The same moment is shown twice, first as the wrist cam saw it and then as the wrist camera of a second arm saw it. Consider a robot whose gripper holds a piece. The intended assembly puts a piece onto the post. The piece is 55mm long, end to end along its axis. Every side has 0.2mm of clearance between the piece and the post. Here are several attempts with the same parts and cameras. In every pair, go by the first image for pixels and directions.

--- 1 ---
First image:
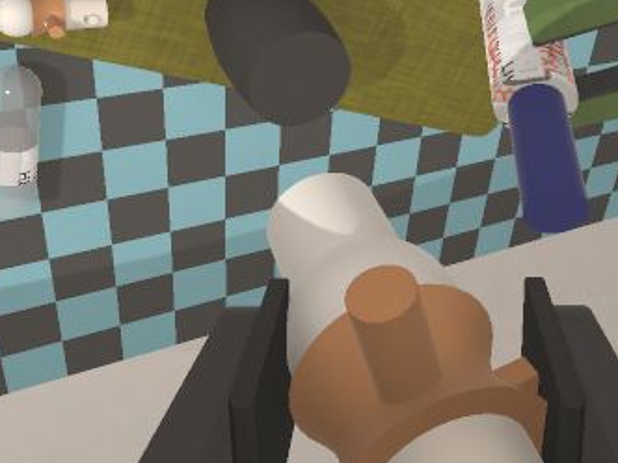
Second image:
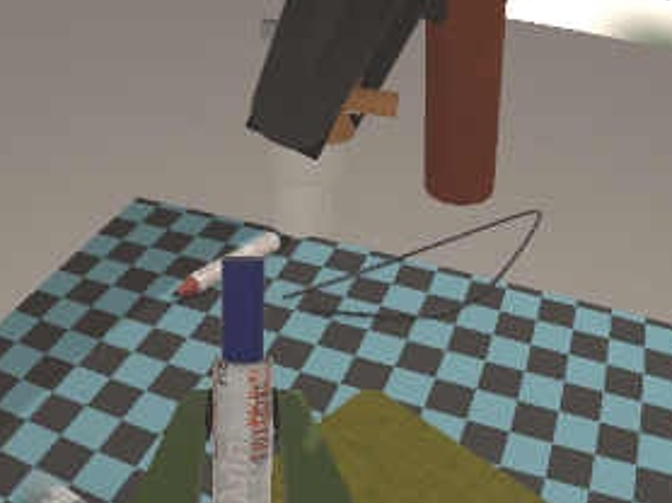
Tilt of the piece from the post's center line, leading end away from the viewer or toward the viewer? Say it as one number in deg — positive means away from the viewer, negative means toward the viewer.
10.3
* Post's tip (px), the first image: [556, 211]
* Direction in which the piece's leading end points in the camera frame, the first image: [-0.37, -0.46, 0.81]
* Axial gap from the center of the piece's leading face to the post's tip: 4.7 mm

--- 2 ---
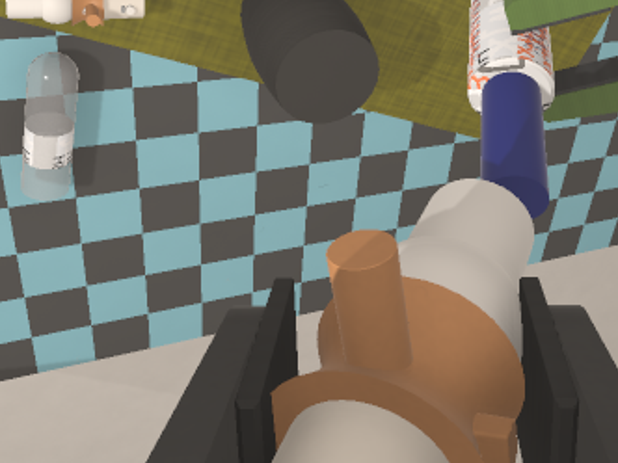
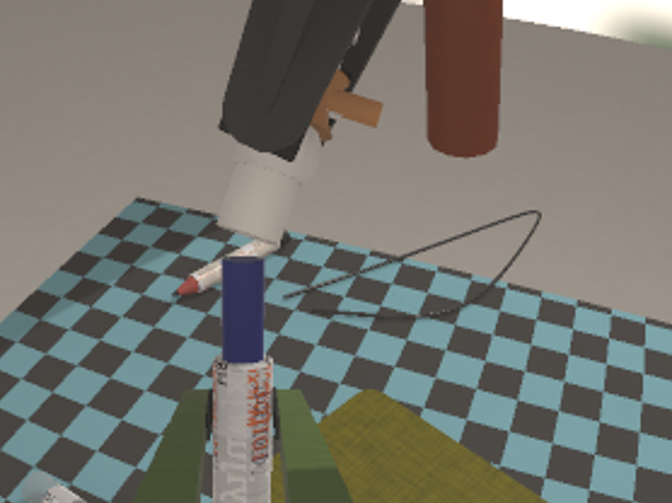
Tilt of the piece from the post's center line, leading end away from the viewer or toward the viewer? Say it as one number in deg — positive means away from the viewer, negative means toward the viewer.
16.2
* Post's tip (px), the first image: [514, 199]
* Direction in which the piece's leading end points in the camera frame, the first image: [0.32, -0.40, 0.86]
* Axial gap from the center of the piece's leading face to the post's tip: 4.3 mm

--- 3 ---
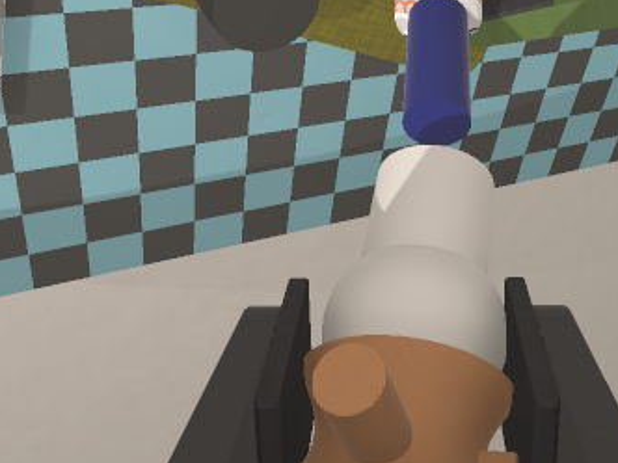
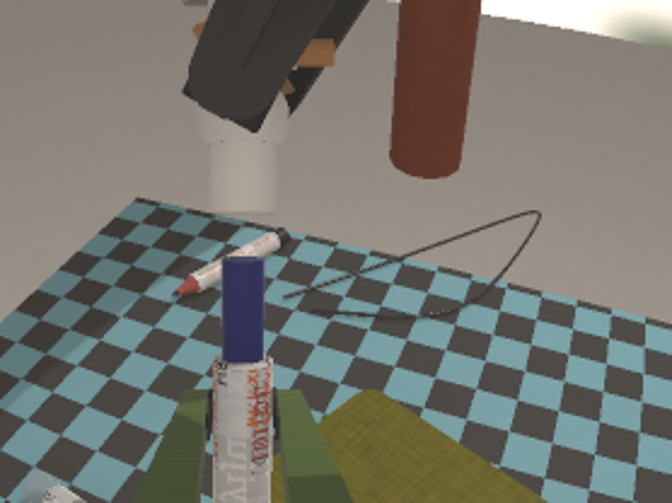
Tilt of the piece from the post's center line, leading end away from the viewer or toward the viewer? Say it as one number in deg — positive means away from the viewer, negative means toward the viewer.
-1.5
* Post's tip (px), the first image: [436, 123]
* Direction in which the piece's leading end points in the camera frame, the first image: [0.13, -0.72, 0.68]
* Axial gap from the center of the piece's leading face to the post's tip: 9.3 mm

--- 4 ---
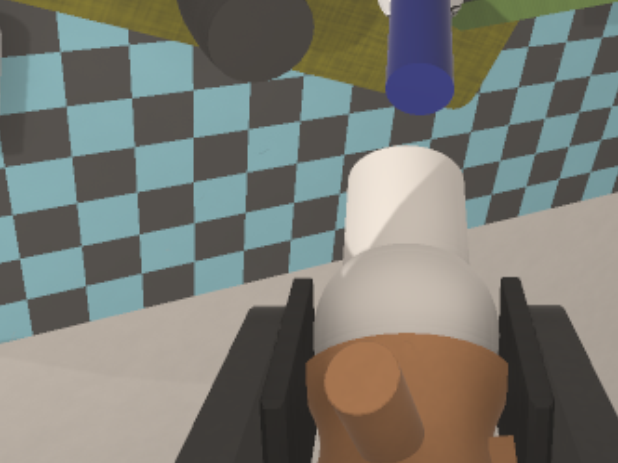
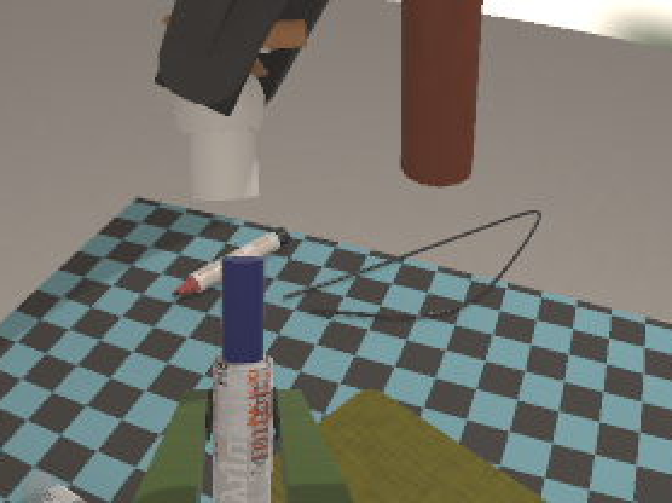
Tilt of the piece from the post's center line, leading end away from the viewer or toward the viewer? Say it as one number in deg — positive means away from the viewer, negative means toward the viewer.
-3.6
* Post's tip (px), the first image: [419, 89]
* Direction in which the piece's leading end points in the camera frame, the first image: [0.00, -0.71, 0.71]
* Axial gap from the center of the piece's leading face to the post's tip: 12.0 mm

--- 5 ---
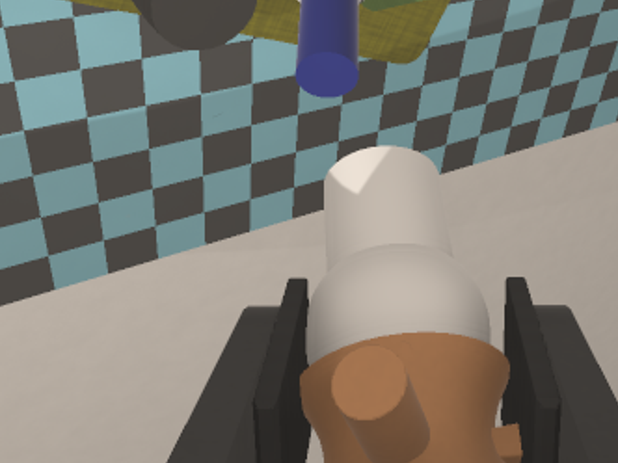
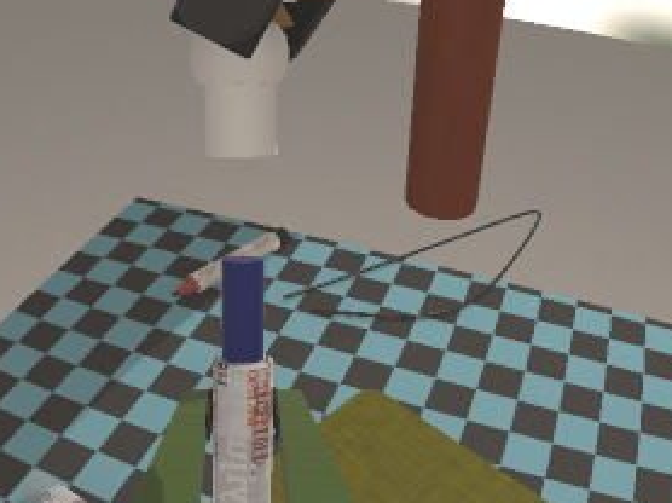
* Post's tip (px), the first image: [327, 75]
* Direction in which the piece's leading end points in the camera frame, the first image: [-0.11, -0.71, 0.70]
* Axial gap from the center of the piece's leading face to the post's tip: 20.7 mm

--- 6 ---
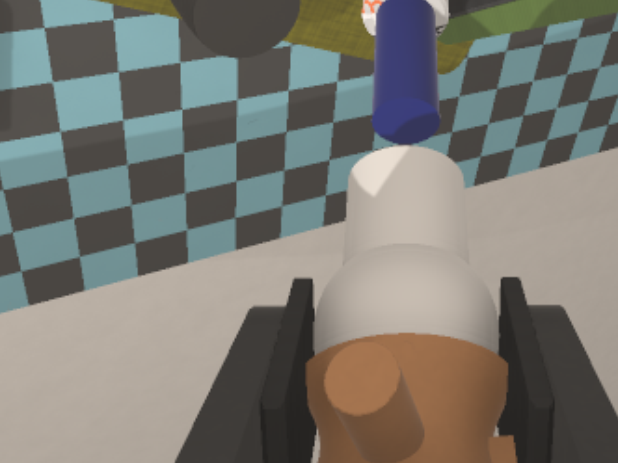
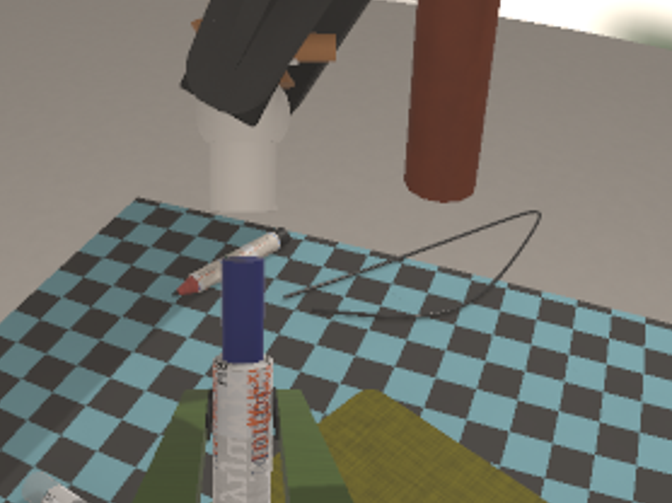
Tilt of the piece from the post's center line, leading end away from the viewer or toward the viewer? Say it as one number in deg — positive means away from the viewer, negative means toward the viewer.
0.0
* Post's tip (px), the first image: [405, 121]
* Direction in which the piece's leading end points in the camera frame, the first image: [0.00, -0.71, 0.71]
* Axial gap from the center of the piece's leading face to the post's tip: 9.9 mm
